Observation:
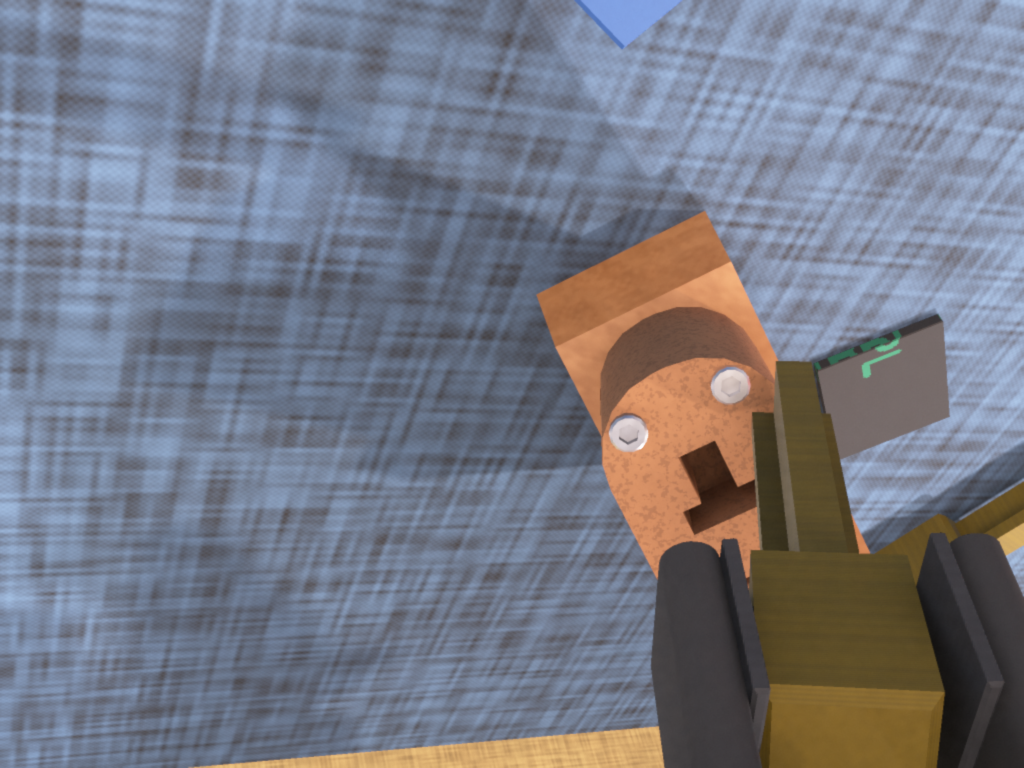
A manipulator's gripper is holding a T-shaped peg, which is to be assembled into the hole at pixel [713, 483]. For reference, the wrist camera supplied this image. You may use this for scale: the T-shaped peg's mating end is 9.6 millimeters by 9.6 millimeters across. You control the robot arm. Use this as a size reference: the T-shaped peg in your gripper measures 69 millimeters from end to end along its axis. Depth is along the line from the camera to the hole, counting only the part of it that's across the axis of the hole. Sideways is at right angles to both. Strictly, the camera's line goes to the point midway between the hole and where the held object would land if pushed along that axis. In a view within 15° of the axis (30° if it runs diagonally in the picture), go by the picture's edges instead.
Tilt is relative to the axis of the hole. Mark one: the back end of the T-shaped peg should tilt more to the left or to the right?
right
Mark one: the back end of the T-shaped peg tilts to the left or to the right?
left
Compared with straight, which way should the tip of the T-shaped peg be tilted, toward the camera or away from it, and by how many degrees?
Away from the camera, 6°
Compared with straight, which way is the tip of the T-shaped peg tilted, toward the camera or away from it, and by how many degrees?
Toward the camera, 6°
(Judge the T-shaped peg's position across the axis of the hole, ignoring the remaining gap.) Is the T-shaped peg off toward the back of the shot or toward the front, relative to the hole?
Toward the front
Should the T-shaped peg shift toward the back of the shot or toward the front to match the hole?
Toward the back
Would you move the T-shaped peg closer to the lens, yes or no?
No
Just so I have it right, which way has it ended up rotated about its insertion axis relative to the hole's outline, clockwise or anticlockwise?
Clockwise
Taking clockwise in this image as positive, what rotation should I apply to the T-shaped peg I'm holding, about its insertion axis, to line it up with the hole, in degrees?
-26°
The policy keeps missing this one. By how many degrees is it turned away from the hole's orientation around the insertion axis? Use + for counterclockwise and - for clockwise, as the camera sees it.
-26°
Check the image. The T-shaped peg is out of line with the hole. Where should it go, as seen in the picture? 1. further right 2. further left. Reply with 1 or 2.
2
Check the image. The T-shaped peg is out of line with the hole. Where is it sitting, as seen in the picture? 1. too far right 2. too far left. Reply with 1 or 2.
1
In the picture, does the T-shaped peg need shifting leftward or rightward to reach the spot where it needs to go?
It needs shifting leftward.
